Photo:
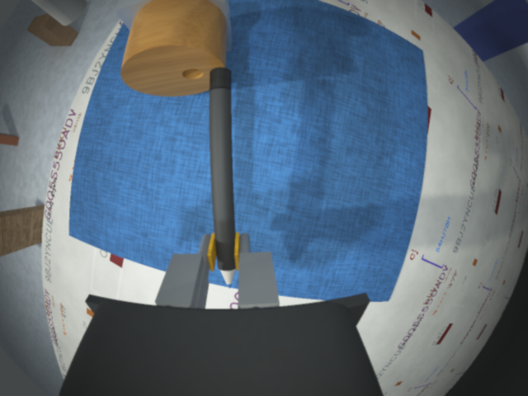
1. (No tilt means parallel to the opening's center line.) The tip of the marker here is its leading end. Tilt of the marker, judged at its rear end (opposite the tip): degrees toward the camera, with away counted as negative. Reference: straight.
-6°
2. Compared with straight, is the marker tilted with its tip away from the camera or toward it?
It's tilted with its tip toward the camera.
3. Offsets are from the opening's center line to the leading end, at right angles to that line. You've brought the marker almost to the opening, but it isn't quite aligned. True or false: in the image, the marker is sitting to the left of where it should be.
False
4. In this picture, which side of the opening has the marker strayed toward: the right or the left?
It has strayed toward the right.
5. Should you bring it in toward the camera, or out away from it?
Out away from it
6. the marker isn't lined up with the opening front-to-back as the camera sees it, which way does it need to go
back, away from the camera
